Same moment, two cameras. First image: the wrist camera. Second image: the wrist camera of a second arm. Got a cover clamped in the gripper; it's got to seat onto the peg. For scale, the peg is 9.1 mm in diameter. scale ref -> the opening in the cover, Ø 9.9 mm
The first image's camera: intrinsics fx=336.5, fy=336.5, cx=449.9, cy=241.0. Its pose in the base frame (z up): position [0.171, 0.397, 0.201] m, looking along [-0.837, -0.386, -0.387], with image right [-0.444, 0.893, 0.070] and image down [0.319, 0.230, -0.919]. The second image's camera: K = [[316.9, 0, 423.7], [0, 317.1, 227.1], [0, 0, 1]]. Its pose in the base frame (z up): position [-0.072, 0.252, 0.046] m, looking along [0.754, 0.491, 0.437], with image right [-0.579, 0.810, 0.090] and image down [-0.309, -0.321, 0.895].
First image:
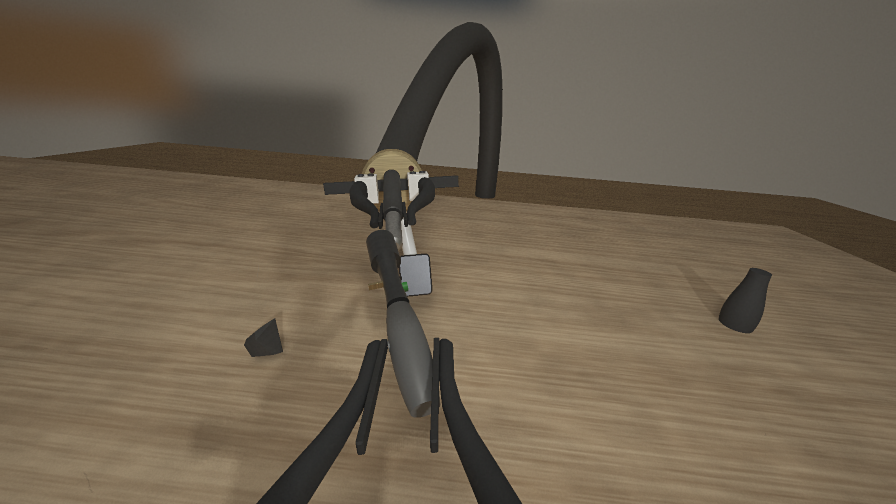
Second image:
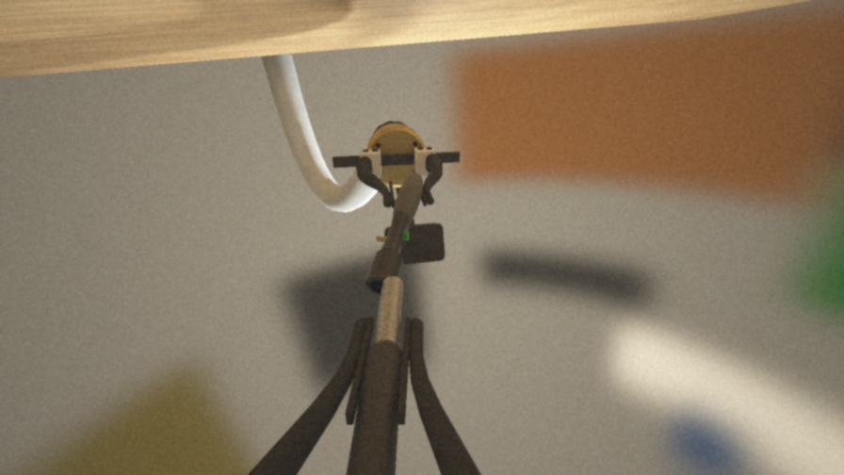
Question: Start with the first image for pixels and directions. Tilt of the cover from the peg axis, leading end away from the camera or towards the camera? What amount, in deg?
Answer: towards, 8°
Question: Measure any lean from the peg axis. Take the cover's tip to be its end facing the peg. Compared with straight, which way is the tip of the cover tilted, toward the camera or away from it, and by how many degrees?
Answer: Toward the camera, 8°
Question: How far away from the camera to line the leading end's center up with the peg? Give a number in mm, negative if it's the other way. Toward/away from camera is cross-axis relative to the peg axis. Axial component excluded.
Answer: +4.7
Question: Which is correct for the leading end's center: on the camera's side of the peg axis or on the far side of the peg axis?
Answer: camera's side
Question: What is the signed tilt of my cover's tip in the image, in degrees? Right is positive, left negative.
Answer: -10°
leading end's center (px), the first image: [380, 240]
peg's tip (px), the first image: [394, 246]
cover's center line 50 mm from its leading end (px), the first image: [400, 316]
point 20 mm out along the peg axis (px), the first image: [395, 268]
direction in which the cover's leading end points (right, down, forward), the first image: [-0.32, -0.62, 0.72]
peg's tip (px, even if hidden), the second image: [393, 281]
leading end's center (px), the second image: [379, 287]
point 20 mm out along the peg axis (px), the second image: [396, 253]
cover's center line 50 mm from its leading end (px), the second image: [402, 216]
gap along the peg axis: 1.7 mm
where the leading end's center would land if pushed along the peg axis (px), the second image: [379, 289]
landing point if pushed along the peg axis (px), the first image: [380, 238]
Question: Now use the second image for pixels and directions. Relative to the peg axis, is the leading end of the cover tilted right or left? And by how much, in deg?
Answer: left, 8°
